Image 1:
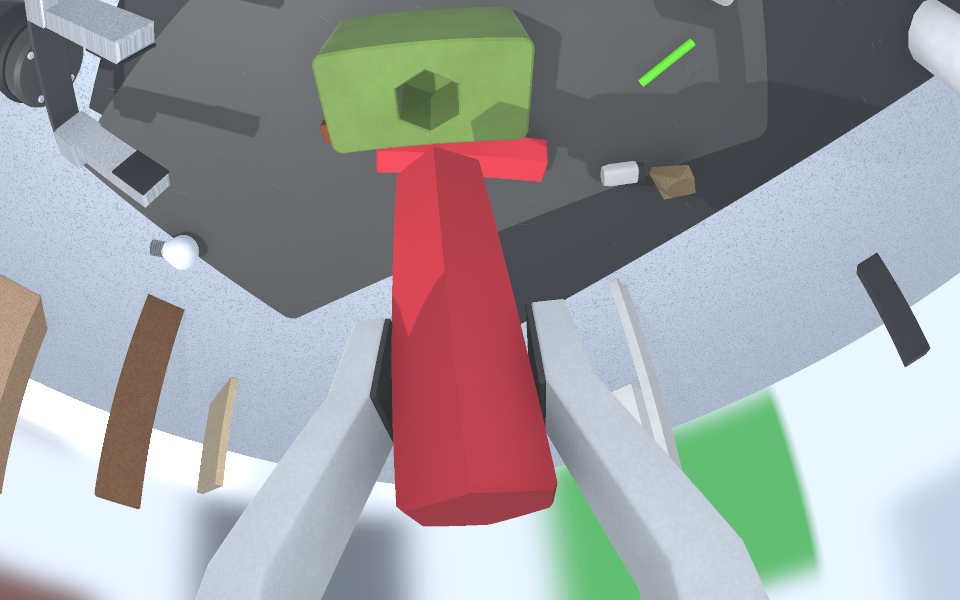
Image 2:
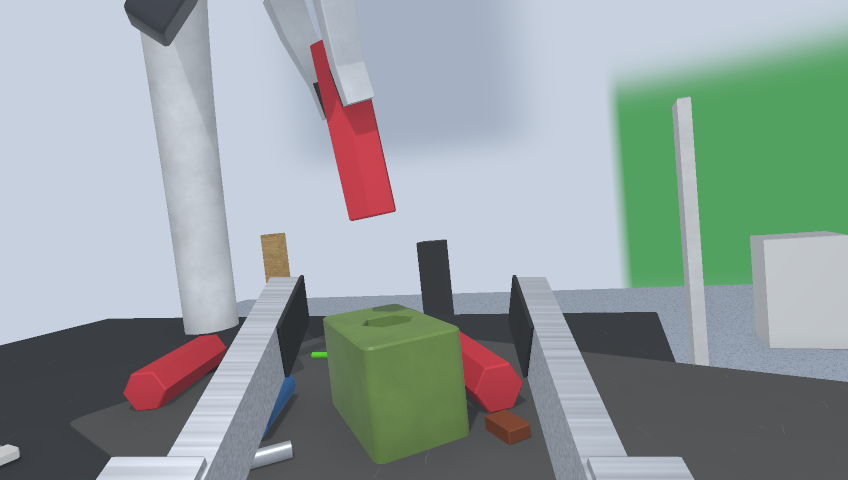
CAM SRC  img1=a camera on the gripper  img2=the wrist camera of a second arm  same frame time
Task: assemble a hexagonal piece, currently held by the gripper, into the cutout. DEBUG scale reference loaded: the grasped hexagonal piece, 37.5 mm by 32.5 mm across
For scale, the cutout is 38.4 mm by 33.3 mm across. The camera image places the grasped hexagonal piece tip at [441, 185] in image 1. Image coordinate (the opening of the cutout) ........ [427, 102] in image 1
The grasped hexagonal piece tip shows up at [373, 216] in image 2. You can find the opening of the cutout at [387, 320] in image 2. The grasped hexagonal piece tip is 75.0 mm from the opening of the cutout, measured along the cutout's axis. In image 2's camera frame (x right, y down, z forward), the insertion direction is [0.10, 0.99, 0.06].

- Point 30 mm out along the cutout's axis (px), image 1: [427, 129]
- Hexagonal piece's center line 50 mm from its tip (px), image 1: [450, 270]
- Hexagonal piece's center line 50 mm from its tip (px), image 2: [358, 147]
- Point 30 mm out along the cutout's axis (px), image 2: [383, 278]
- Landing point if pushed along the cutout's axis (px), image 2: [384, 318]
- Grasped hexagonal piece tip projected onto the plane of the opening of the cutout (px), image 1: [439, 101]
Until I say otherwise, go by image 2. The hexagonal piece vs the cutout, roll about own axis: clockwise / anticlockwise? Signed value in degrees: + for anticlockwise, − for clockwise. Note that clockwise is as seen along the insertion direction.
6
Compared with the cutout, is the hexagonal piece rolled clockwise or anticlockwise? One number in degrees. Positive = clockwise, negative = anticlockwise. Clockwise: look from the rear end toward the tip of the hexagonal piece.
-6
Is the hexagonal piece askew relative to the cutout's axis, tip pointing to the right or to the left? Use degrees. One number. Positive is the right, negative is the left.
6
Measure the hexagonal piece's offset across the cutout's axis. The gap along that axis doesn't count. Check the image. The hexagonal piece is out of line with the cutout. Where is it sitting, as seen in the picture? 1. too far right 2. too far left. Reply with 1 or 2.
2
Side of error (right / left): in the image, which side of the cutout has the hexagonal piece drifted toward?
Left
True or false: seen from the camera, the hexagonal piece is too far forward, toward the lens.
False
